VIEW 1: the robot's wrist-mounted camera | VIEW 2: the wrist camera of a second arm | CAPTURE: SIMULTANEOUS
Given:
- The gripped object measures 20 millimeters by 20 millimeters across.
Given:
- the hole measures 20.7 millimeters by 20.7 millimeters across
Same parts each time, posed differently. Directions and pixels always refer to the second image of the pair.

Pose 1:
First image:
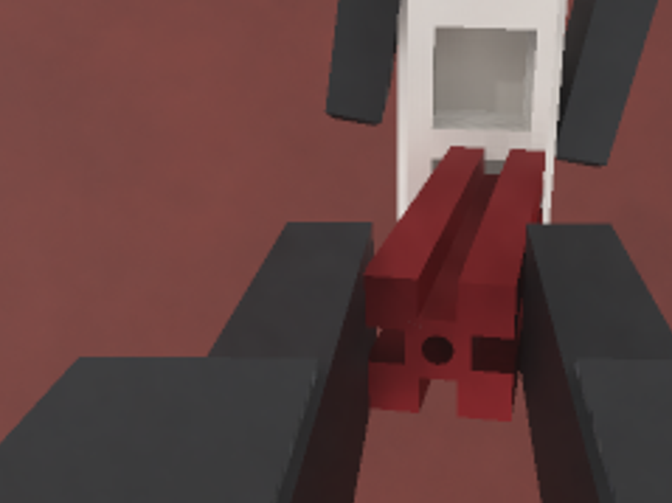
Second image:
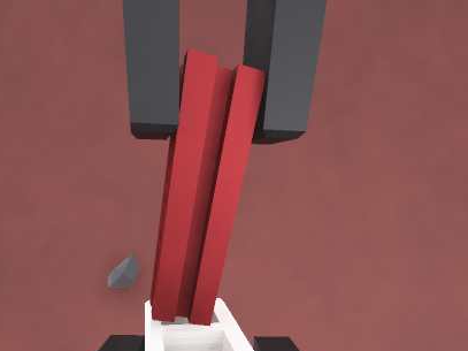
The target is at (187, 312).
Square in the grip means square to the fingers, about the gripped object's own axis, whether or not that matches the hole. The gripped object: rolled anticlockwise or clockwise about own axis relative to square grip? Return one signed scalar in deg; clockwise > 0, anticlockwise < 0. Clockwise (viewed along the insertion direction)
0
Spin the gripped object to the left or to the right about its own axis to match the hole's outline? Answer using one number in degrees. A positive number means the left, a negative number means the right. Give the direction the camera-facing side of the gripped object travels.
1
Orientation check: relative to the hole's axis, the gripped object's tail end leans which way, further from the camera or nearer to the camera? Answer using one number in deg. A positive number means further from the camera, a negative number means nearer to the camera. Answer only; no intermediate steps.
1
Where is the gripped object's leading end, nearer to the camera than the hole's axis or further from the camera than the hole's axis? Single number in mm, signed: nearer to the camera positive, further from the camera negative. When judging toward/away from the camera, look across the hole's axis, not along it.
4
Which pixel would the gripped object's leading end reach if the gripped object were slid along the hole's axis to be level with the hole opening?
(178, 316)

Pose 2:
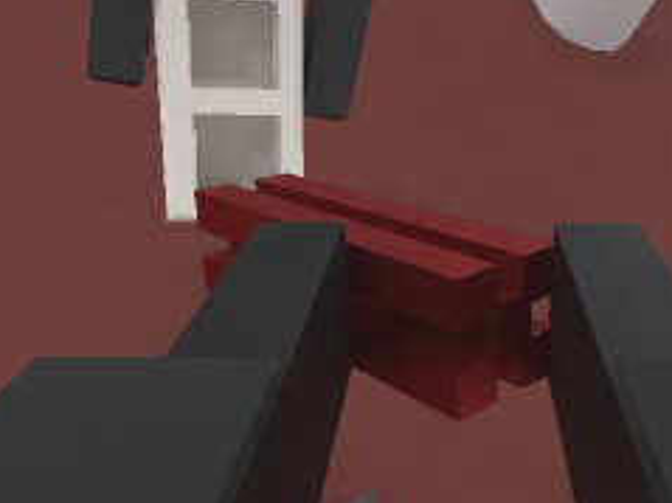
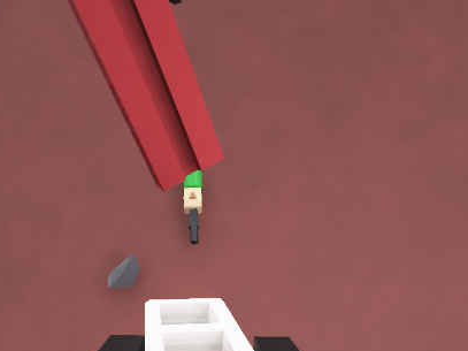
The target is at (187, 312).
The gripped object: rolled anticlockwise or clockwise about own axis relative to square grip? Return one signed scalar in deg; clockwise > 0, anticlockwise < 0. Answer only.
-2
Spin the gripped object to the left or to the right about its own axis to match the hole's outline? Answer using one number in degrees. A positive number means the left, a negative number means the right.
3
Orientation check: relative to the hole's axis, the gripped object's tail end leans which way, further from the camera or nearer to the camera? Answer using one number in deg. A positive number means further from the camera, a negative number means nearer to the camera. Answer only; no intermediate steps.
-8
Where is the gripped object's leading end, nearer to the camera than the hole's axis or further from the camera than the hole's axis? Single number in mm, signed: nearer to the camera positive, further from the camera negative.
-5
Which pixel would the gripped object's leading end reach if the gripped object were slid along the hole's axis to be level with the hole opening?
(186, 308)

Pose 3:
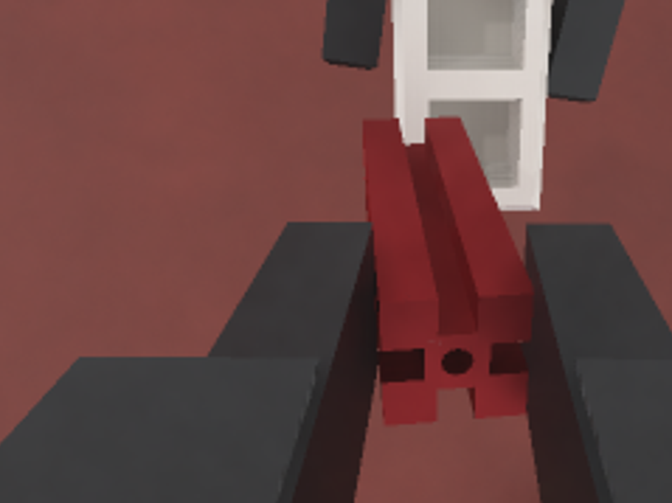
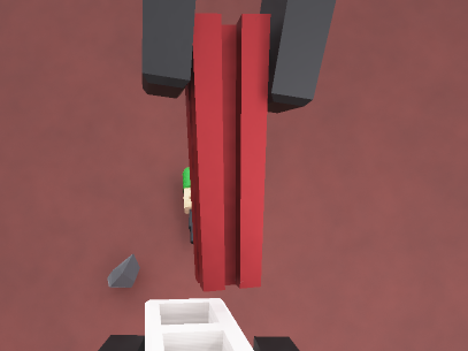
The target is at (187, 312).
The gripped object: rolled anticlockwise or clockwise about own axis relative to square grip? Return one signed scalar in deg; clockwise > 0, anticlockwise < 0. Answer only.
0
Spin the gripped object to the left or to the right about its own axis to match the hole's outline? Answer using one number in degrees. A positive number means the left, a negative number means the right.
0
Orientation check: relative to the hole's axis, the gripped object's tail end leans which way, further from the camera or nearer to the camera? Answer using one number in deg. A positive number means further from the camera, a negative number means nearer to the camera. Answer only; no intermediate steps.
3
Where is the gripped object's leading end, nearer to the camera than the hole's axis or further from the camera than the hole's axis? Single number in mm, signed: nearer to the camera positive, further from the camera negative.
-3
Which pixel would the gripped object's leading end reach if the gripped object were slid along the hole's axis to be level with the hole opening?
(223, 310)
